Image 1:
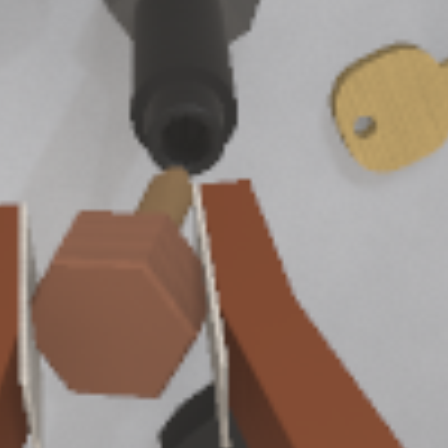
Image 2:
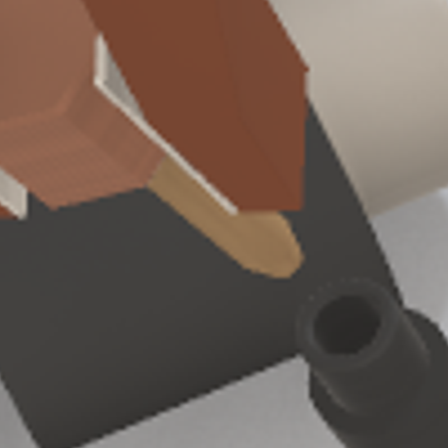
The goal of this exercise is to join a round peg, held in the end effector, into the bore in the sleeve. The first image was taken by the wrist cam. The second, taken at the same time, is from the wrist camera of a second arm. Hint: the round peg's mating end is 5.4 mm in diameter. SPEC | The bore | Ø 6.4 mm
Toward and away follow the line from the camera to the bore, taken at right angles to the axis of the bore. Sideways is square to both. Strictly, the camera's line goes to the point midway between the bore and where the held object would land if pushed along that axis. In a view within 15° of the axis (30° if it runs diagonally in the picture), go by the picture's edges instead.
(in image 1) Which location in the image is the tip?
(176, 179)

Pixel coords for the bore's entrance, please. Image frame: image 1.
(185, 142)

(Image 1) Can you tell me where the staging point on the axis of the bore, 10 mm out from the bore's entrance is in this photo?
(187, 179)

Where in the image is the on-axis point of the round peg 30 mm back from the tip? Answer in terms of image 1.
(111, 320)

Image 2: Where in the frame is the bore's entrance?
(344, 323)

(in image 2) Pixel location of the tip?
(286, 262)

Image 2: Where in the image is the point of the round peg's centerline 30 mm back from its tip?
(46, 55)

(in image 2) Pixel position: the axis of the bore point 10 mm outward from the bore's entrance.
(299, 261)

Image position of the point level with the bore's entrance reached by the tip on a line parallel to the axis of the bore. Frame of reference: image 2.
(331, 323)

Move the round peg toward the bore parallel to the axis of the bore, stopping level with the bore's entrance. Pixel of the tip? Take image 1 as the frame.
(175, 143)
